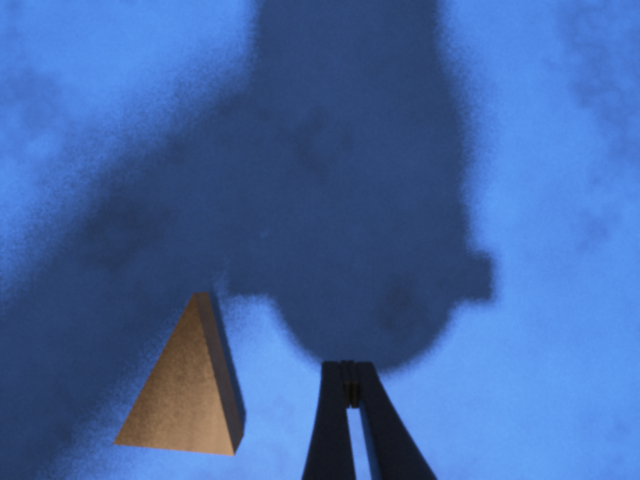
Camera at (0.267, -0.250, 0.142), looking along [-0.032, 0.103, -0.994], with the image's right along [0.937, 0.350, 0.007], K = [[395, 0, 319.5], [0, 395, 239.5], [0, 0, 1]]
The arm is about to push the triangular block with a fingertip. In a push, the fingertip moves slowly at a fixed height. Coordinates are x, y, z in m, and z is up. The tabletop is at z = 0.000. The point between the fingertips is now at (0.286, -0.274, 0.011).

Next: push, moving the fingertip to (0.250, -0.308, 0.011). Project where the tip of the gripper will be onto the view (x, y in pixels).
(201, 436)

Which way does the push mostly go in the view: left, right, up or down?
left

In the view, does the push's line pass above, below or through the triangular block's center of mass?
Below it

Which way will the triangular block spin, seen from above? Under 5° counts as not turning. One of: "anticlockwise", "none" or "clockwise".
clockwise

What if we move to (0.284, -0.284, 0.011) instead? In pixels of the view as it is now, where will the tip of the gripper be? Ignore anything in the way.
(328, 400)

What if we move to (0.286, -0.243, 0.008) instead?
(377, 282)
